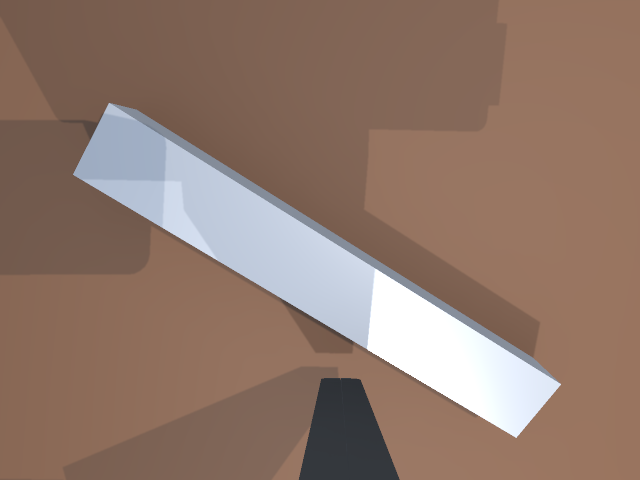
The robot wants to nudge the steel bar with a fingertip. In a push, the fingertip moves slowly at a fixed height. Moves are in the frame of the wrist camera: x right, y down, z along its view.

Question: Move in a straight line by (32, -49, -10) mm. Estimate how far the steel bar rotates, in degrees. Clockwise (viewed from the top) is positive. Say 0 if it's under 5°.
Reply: -27

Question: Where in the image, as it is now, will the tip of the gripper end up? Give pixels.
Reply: (429, 259)

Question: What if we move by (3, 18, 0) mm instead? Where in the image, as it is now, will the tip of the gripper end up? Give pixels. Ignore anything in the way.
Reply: (348, 432)
